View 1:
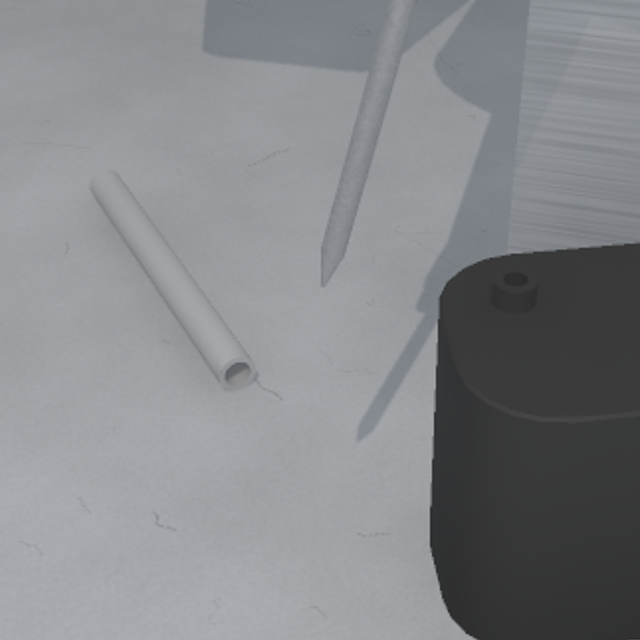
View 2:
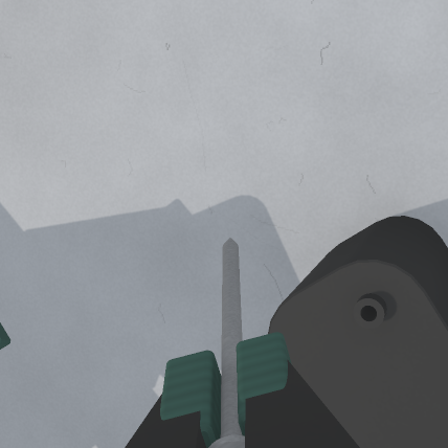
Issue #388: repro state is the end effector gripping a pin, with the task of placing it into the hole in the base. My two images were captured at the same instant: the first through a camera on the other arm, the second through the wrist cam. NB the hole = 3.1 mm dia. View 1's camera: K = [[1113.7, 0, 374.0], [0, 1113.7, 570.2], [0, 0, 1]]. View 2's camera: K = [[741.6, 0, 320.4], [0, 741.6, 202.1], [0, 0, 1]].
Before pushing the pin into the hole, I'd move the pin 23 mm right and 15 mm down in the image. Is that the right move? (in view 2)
Not yet. Tilt the pin's tail end 20° left and 9° up in the image, pivoting on its tip. Then make that move, and slide it straight in.
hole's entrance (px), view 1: (515, 279)
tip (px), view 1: (323, 286)
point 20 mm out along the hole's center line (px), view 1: (531, 128)
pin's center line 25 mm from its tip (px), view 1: (388, 53)
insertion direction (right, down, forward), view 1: [0.01, 0.66, 0.75]
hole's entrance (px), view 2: (368, 313)
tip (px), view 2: (230, 238)
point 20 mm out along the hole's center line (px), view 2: (347, 352)
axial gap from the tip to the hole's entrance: 9 mm
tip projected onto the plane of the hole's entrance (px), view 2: (247, 228)
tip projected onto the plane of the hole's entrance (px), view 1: (326, 353)
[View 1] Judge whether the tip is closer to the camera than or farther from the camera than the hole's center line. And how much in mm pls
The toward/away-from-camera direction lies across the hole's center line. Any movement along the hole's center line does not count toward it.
closer, 16 mm
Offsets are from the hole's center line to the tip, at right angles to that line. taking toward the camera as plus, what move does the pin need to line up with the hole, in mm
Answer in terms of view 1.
-16 mm
